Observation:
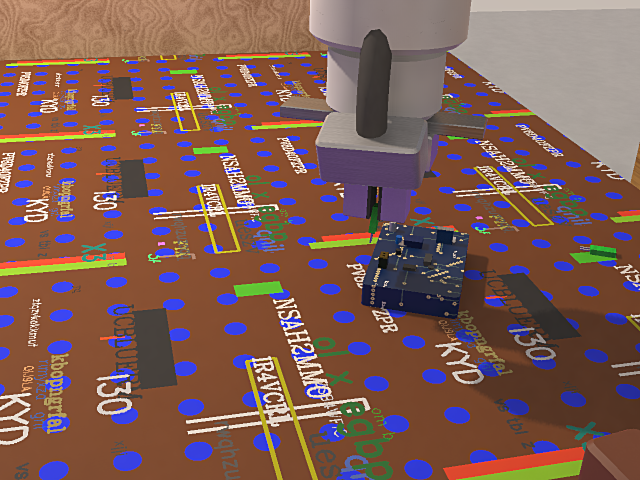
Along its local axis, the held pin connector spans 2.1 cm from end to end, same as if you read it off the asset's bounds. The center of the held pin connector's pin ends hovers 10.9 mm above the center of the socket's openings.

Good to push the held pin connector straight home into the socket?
No. Tilt the held pin connector's rear end 6° left and 6° toward the camera, pivoting on its leading end. Turn it 3° counterclockwise, as seen from its rear end. Shift the held pin connector 8 mm right and 7 mm away from the camera. Then slide it straight in.
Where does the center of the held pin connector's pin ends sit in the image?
(370, 241)
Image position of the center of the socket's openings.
(384, 254)
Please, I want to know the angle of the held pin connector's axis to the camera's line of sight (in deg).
68°
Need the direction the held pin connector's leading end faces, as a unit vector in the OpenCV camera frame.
[-0.15, 0.91, 0.38]
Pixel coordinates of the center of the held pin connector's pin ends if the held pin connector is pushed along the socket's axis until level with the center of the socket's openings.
(369, 259)
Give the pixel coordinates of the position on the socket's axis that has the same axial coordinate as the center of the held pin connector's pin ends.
(385, 236)
